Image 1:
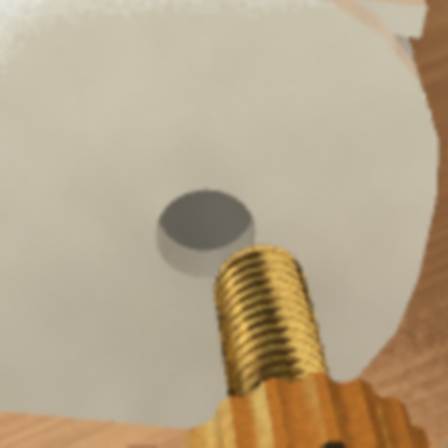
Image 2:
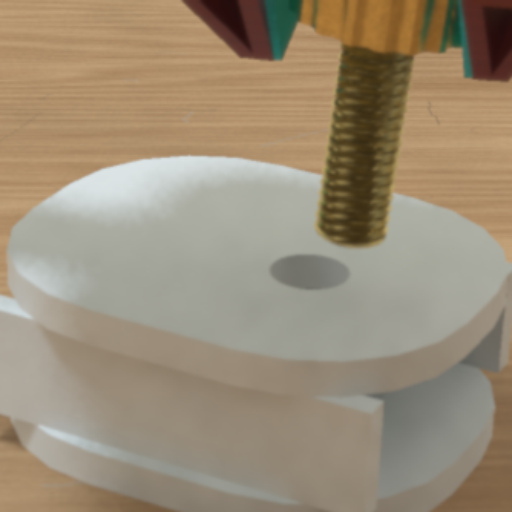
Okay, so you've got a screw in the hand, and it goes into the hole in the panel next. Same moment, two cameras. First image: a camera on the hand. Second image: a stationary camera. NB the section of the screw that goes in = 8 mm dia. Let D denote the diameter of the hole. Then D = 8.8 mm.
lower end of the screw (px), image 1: (259, 283)
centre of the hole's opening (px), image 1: (205, 233)
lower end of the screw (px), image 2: (350, 233)
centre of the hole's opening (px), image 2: (309, 271)
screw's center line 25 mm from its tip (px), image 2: (383, 12)
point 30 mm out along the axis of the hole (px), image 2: (323, 7)
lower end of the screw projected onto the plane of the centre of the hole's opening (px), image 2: (347, 282)
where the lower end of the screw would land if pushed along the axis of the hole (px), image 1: (257, 243)
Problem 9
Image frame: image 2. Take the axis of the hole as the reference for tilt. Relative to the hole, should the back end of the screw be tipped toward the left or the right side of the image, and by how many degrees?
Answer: Toward the left side, 5 degrees
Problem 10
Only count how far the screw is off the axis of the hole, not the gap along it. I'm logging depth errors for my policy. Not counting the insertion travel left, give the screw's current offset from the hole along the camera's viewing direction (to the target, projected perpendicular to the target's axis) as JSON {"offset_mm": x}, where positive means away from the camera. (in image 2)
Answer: {"offset_mm": -2}
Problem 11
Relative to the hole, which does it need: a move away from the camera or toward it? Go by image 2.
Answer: away
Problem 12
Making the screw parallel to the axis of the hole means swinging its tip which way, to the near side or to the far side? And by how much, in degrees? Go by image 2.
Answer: near side, 1°
